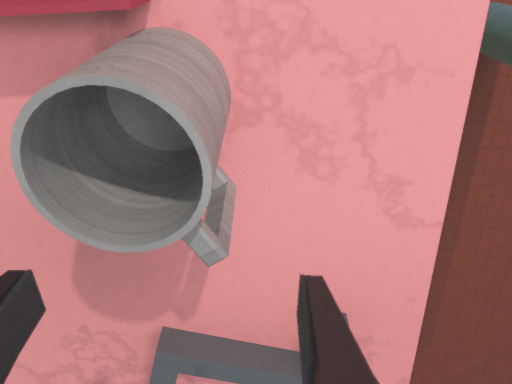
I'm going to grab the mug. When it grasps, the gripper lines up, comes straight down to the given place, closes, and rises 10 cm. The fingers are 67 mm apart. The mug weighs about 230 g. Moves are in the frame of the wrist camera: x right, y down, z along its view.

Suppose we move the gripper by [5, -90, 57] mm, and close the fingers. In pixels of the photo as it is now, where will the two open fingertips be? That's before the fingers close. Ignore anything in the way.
[126, 29] and [294, 31]

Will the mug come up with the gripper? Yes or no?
No

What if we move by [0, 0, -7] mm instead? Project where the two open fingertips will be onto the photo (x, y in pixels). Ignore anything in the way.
[23, 297] and [301, 302]
